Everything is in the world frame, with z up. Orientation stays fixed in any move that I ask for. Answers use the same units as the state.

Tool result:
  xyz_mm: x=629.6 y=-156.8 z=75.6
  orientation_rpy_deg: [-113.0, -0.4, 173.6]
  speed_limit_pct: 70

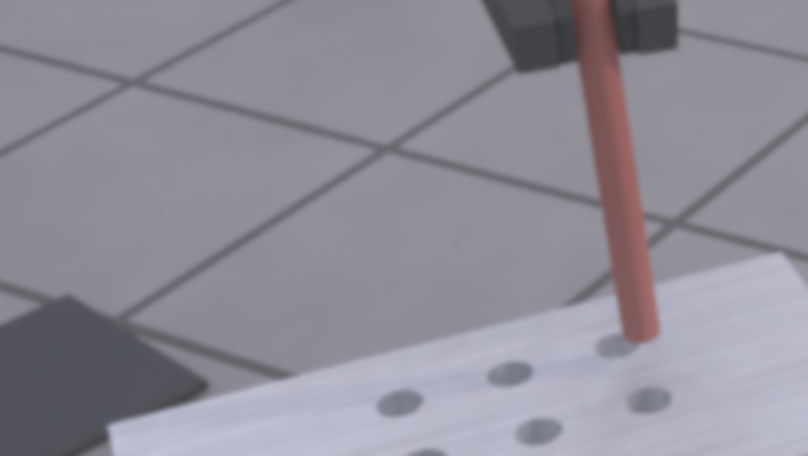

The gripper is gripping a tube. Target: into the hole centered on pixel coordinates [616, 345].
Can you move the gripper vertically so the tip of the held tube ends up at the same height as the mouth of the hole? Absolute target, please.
x=629.6 y=-156.8 z=72.3
